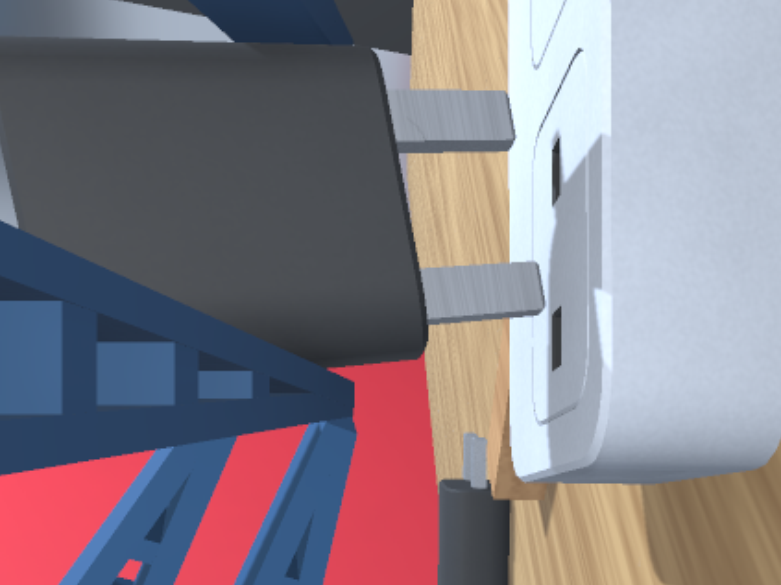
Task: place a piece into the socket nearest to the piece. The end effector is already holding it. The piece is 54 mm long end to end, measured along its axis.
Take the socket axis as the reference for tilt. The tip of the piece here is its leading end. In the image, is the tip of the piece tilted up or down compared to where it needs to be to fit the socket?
up
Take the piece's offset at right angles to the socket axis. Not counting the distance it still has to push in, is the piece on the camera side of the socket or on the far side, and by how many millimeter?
On the far side, 4.8 mm.
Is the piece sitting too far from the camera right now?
Yes
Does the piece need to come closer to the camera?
Yes.
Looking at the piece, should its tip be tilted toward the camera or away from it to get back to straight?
toward
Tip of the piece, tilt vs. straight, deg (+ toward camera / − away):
-4°
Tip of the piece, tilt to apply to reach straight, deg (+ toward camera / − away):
4°
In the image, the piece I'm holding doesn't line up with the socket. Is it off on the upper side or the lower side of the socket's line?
upper
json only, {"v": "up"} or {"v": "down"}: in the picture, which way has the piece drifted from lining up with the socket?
{"v": "up"}
